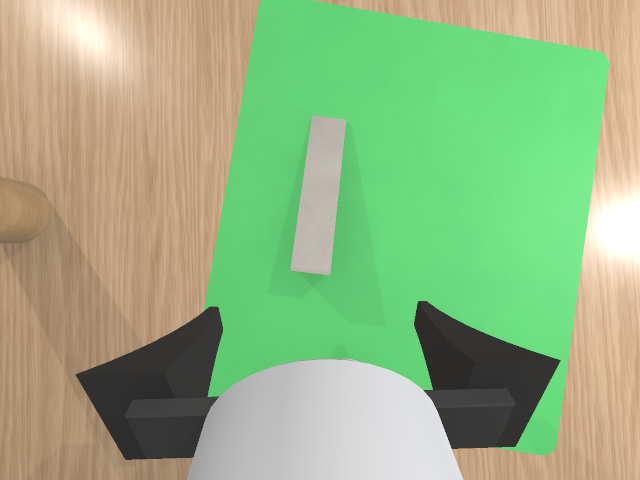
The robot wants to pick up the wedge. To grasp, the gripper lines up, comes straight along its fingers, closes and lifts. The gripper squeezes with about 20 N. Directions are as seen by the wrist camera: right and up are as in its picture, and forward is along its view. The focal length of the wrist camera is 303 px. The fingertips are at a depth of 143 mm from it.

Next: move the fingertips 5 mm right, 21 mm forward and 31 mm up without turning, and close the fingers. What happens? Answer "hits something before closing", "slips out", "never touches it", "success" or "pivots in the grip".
never touches it

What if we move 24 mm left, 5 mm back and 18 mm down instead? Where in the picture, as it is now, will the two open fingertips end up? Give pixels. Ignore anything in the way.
[163, 360] and [366, 354]

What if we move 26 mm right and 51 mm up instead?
[277, 210] and [471, 206]

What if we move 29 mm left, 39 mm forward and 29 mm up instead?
[194, 252] and [347, 249]

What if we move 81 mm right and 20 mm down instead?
[393, 360] and [586, 354]
